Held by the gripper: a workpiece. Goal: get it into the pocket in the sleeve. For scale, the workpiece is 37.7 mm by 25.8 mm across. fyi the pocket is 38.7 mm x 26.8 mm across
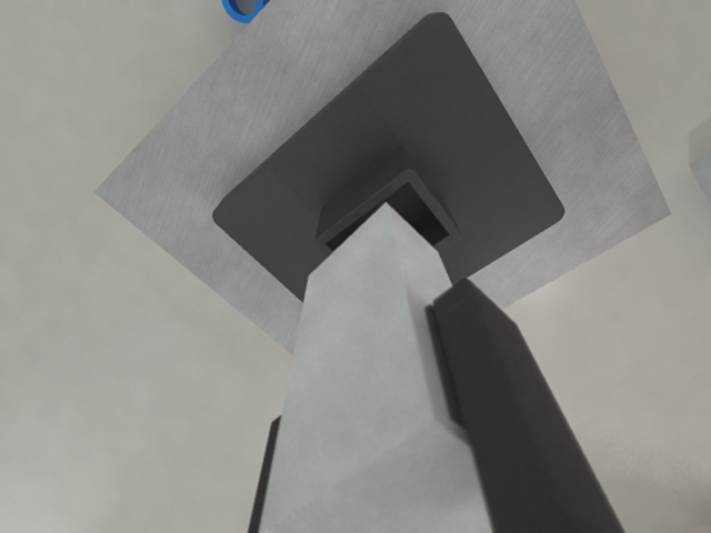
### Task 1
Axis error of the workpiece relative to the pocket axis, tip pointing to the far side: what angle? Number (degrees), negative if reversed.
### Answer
3

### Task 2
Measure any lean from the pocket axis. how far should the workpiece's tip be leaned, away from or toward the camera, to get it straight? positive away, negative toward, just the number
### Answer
-3°

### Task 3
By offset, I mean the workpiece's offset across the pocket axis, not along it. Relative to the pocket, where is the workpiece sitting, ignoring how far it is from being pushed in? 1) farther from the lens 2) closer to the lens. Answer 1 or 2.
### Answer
1

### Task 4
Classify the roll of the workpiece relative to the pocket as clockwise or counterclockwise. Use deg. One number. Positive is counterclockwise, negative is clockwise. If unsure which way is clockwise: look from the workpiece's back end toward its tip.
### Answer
6

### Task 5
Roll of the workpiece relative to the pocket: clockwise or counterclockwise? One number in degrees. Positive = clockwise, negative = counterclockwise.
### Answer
-6

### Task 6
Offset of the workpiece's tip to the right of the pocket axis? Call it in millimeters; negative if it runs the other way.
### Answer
-6.1

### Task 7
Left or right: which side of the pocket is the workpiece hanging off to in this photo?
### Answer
left
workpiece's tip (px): (372, 264)
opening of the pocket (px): (387, 239)
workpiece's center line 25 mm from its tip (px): (376, 303)
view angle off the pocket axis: 28°
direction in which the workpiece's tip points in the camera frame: [-0.01, -0.47, 0.88]
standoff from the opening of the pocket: 15.1 mm
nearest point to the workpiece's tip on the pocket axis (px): (389, 259)
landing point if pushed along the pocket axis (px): (371, 243)
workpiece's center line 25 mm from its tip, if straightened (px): (374, 307)
